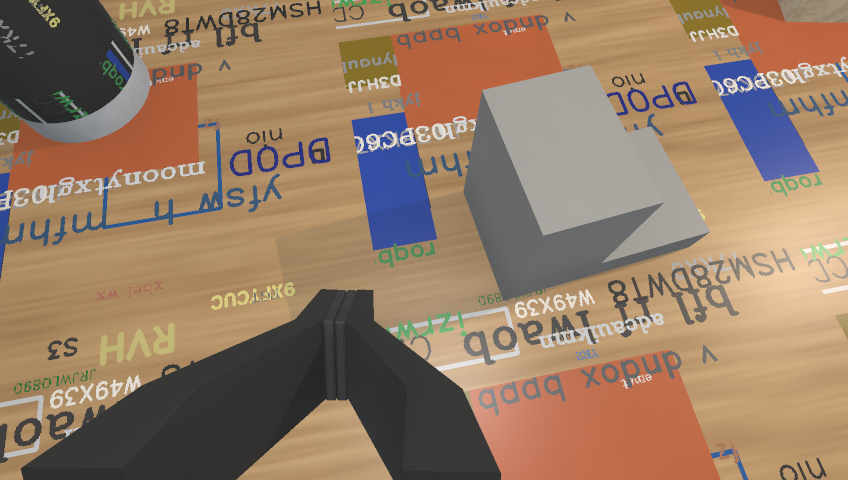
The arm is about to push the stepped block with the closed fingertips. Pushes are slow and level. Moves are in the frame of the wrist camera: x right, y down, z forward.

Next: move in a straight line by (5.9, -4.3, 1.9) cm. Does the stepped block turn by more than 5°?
No.

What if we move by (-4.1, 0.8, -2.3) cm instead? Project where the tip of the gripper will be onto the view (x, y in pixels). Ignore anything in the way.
(146, 378)

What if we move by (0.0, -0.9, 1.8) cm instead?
(357, 286)

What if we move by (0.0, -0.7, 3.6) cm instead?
(364, 287)

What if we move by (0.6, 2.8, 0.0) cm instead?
(368, 428)

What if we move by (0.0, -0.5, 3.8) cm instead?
(365, 291)

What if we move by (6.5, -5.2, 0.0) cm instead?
(589, 133)

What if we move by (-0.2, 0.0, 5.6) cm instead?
(365, 299)
